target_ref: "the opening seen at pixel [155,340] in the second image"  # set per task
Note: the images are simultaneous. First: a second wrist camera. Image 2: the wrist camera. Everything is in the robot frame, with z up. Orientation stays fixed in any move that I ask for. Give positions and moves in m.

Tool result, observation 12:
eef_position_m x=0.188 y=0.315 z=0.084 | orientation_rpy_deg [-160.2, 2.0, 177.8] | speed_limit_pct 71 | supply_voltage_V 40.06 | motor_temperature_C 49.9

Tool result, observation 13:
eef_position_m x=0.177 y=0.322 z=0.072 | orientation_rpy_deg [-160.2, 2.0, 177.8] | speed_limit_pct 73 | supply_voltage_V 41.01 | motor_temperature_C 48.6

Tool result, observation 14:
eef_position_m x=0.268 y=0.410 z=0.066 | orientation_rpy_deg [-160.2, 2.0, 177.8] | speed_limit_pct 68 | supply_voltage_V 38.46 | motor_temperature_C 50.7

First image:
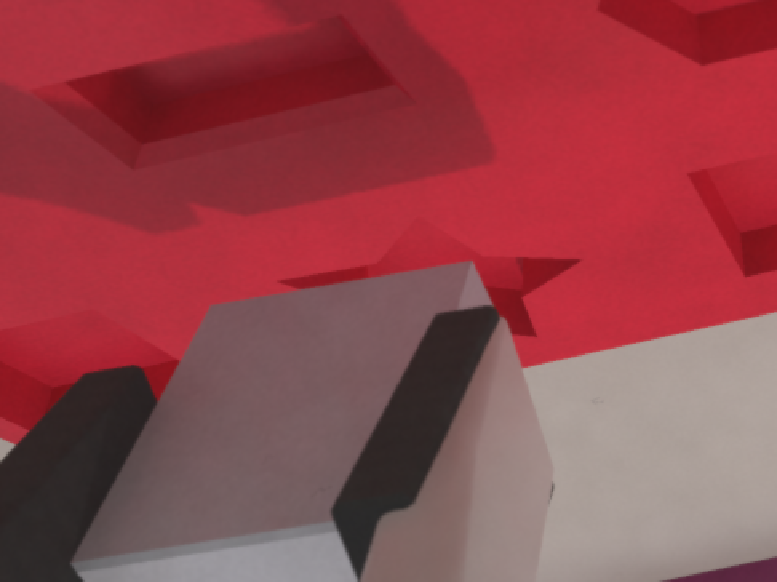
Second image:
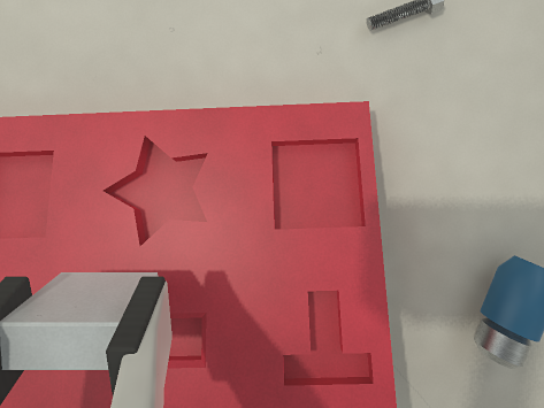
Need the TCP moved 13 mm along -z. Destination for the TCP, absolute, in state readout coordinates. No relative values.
x=0.268 y=0.410 z=0.053

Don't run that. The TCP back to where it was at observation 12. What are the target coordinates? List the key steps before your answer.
Now at x=0.268 y=0.410 z=0.066
Move by x=-0.080 y=-0.095 z=0.018
x: 0.268 - 0.080 = 0.188
y: 0.410 - 0.095 = 0.315
z: 0.066 + 0.018 = 0.084
Final answer: x=0.188 y=0.315 z=0.084
